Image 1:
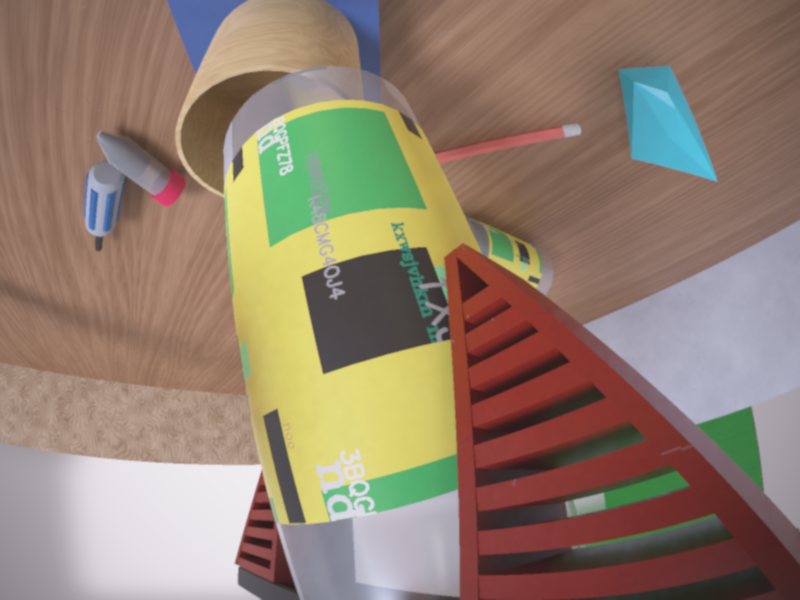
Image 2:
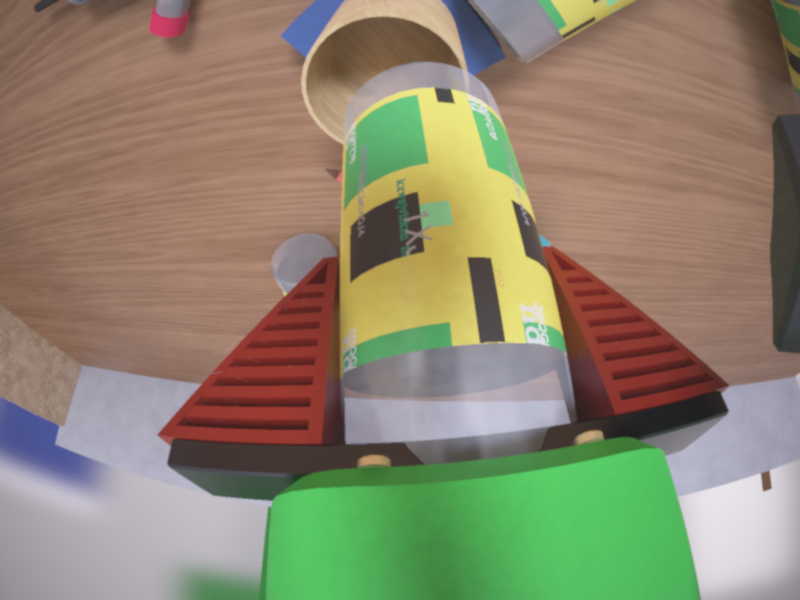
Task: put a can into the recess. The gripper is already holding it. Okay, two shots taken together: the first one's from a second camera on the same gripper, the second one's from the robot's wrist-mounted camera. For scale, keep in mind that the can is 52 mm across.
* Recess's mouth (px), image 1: (270, 147)
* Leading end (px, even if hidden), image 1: (320, 144)
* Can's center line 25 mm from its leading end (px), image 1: (338, 214)
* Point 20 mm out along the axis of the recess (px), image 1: (264, 200)
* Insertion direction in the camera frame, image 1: [-0.11, -0.91, 0.40]
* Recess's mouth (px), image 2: (384, 90)
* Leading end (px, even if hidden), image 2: (421, 122)
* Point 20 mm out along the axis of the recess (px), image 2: (379, 119)
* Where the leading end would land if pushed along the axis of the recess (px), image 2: (421, 114)
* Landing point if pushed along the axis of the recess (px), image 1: (320, 130)
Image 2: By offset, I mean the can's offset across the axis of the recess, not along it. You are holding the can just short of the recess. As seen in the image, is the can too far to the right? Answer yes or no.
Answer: Yes
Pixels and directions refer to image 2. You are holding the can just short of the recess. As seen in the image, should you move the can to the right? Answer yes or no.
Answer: No
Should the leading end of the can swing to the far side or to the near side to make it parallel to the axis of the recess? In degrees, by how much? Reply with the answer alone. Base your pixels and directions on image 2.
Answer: Far side, 7.4°
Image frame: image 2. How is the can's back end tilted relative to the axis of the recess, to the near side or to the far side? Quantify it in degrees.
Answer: Far side, 7.4°
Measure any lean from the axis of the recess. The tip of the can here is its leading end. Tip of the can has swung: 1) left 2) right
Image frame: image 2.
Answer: 1
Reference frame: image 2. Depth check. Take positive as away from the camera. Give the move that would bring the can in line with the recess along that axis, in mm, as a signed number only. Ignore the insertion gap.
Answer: -8.8
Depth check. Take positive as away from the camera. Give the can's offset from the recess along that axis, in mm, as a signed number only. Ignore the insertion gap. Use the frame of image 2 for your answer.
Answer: +8.8
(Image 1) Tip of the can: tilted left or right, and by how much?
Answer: Left by 9.6°
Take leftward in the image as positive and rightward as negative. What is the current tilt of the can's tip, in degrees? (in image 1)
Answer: 9.6°
